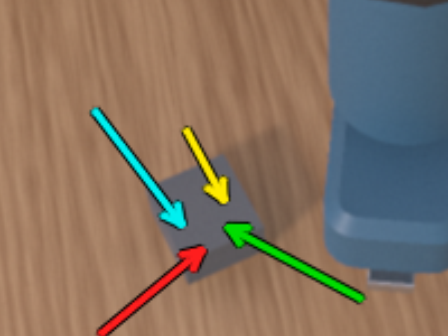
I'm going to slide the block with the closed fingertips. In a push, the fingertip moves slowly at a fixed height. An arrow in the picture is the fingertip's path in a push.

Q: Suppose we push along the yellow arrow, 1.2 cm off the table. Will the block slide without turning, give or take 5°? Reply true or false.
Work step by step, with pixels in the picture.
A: The push goes from (186, 130) to (223, 199).
In the picture, it goes mostly down.
The center of mass is at (206, 219).
The push's line passes right of the center of mass.
Pushing down, right of the center of mass, turns it clockwise.
Answer: false
